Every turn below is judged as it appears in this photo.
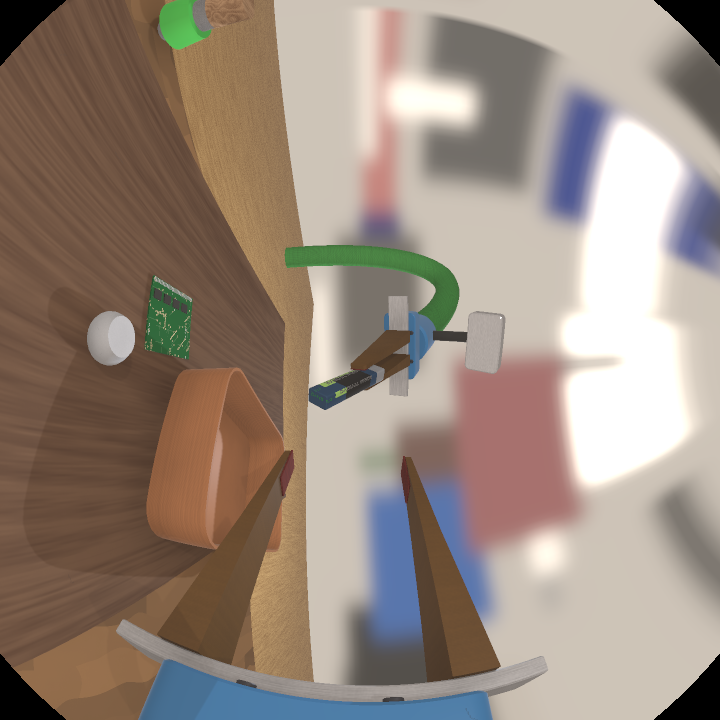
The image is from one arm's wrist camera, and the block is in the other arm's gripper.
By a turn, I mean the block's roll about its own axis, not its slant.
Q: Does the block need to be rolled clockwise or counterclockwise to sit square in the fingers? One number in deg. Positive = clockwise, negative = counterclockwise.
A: -11.7
